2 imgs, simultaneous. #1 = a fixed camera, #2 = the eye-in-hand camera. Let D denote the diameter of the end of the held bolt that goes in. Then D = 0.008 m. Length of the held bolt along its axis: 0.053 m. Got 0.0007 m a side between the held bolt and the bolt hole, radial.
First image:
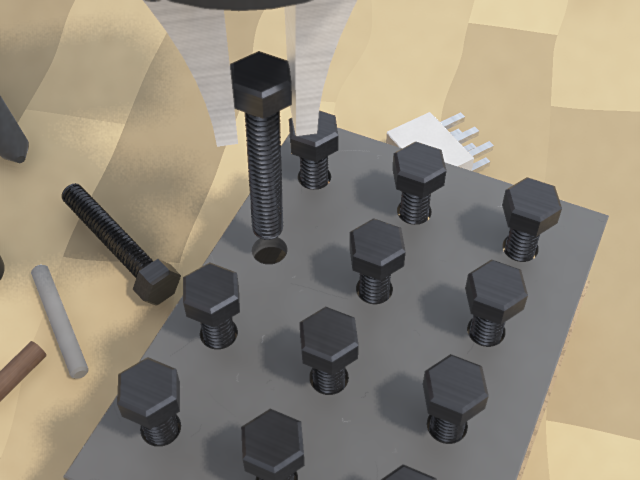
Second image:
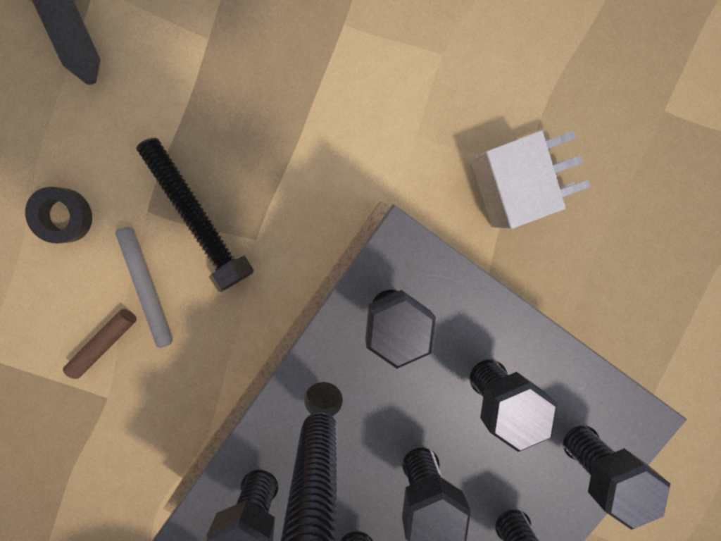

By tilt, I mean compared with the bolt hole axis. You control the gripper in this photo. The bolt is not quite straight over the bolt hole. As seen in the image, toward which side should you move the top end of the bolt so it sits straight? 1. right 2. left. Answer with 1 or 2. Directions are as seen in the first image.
2

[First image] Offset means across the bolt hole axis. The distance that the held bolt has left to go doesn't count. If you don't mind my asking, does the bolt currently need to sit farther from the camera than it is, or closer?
farther

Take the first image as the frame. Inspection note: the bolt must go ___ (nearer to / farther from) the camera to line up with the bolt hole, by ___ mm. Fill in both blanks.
Farther from, 1.2 mm
